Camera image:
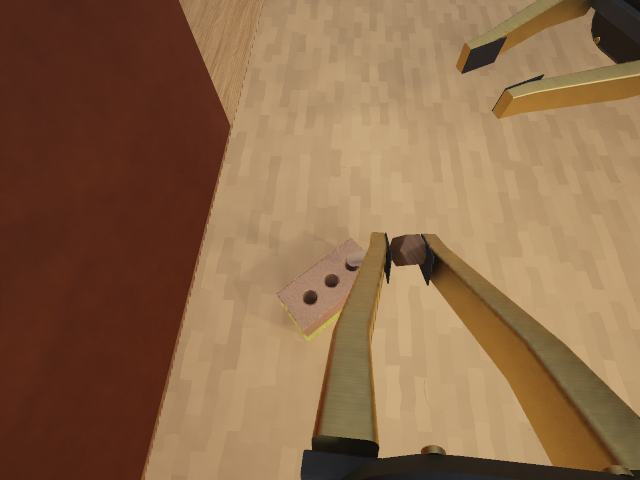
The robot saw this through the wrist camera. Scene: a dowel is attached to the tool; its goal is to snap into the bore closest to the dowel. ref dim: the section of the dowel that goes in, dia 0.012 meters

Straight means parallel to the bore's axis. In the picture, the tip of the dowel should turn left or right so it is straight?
right
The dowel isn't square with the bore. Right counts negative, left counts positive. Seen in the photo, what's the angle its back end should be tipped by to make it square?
26°
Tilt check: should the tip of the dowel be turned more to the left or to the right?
right
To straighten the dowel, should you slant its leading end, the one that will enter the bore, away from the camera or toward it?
toward
